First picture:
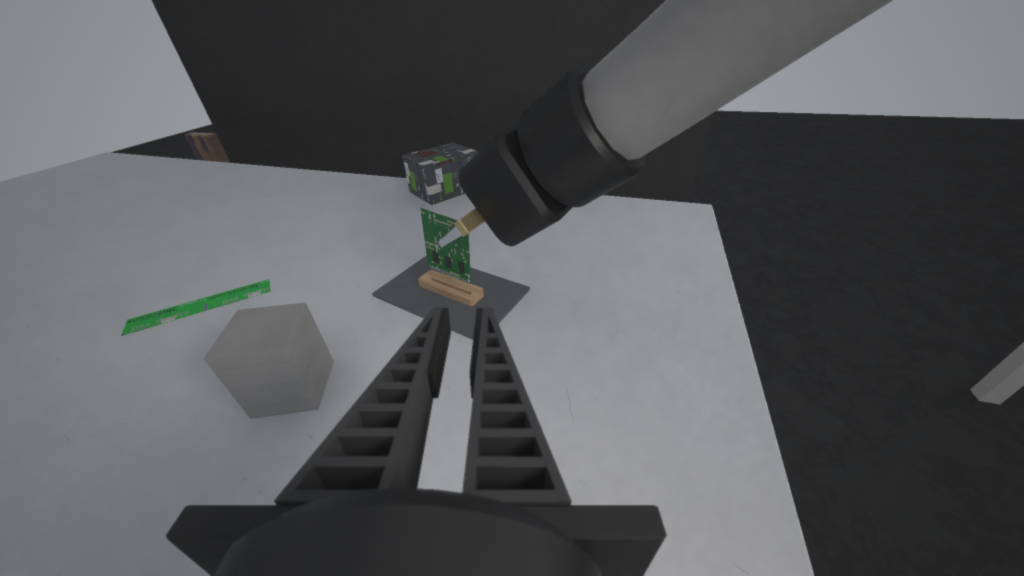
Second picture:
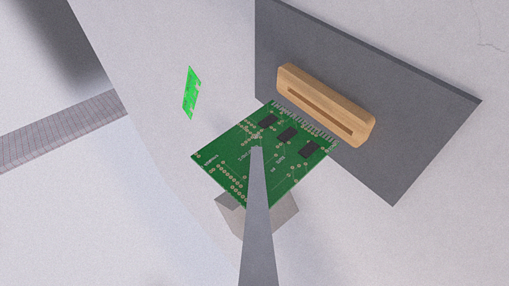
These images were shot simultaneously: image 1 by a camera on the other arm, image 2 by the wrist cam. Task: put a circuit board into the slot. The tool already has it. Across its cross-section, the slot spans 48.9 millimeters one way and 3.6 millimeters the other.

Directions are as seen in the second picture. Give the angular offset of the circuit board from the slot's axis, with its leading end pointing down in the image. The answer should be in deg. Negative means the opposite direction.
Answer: -4
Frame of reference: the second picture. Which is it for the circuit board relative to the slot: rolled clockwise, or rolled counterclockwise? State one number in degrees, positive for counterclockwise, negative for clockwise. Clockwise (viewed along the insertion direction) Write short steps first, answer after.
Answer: Across its leading end, its midline runs from (273, 100) to (339, 142)
Matched to the slot, that would run from (273, 100) to (338, 143)
So it's rolled about 1° counterclockwise
So: 1
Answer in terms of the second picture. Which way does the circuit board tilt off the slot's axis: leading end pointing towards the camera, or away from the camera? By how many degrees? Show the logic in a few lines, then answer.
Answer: If it were straight, the circuit board would be seen about 55° from end-on
It's seen about 53° from end-on
Its rear end leans 55 - 53 = 2° towards the camera, so its leading end points away from the camera
So: Away, 2°
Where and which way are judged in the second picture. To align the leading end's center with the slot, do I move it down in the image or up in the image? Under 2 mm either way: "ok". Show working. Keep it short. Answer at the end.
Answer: Leading end at (303, 120), slot at (317, 109)
Gap along the axis ≈ 12.2 mm
Pushed straight in, it lands at (318, 110)
Its miss has a component of 1.3 px down in the image
Scale that way ≈ 1.75 px/mm
Offset = 1.3 / 1.75 = 0.7 mm
So: ok
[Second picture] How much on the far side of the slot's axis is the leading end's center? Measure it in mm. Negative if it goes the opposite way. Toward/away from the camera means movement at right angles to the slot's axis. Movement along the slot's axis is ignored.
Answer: -0.5
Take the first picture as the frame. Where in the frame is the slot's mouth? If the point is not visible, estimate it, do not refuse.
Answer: (449, 285)
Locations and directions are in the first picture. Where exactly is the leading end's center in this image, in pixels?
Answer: (449, 275)
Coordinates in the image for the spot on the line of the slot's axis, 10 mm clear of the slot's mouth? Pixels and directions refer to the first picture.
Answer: (448, 276)
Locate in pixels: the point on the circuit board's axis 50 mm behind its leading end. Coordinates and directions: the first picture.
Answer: (444, 226)
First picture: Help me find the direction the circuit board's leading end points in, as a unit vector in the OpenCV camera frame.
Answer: [-0.04, 0.77, 0.64]
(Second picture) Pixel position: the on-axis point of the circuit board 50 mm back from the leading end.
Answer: (236, 173)
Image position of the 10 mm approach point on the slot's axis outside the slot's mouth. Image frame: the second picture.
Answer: (305, 117)
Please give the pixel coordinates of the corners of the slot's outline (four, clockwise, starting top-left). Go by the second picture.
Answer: (287, 85), (353, 131), (351, 136), (287, 90)
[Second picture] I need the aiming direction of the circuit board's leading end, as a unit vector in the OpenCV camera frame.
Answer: [0.71, -0.54, 0.45]
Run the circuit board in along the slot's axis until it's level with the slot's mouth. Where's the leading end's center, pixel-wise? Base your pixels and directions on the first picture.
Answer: (450, 286)
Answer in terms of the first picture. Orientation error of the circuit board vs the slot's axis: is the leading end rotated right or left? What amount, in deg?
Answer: Left, 3°
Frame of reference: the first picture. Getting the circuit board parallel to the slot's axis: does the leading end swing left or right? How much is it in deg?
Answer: Right, 3°
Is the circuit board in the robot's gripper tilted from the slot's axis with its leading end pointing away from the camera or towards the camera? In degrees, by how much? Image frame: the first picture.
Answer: Away, 3°
